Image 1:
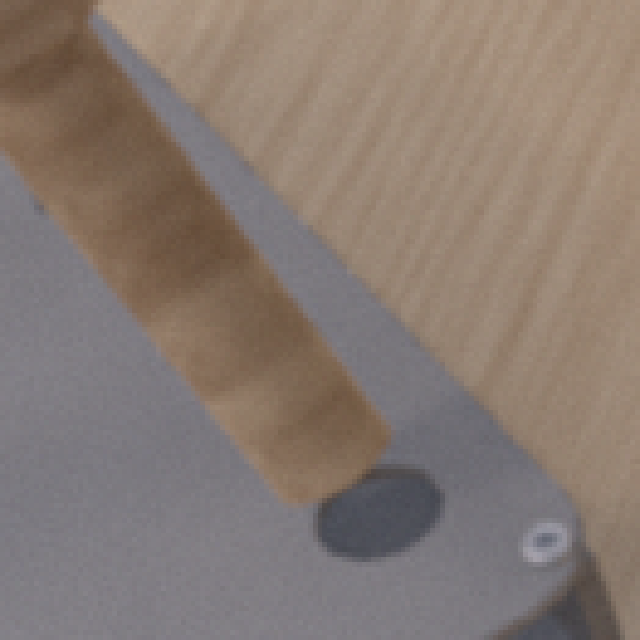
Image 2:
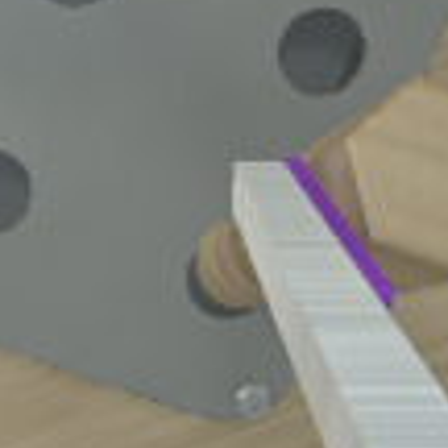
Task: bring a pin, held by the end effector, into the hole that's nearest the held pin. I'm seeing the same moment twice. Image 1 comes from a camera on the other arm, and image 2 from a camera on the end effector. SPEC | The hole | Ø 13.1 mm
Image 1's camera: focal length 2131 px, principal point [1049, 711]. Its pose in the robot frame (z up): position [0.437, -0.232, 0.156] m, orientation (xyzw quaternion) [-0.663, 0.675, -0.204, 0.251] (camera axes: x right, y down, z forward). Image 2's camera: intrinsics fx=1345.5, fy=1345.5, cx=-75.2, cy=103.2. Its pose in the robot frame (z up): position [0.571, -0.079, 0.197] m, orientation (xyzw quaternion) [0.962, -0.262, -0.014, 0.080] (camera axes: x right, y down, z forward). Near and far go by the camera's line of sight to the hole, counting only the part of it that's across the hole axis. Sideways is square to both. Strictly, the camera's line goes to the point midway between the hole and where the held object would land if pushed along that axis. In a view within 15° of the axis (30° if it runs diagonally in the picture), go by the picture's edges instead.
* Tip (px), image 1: [335, 462]
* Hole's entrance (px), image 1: [378, 512]
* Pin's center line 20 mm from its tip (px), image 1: [209, 300]
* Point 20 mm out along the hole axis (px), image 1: [311, 366]
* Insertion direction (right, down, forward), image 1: [0.07, 0.61, 0.79]
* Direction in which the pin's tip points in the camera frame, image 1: [0.39, 0.69, 0.61]
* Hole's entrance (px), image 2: [229, 277]
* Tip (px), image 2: [240, 263]
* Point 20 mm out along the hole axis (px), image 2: [265, 320]
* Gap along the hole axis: 5.3 mm
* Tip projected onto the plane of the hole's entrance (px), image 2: [231, 253]
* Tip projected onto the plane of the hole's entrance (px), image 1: [352, 499]

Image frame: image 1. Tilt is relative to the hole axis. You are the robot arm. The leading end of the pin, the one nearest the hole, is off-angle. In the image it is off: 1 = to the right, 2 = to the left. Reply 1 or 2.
1

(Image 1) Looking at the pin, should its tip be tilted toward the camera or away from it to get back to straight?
away

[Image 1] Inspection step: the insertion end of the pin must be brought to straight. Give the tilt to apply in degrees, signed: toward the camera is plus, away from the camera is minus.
-18°
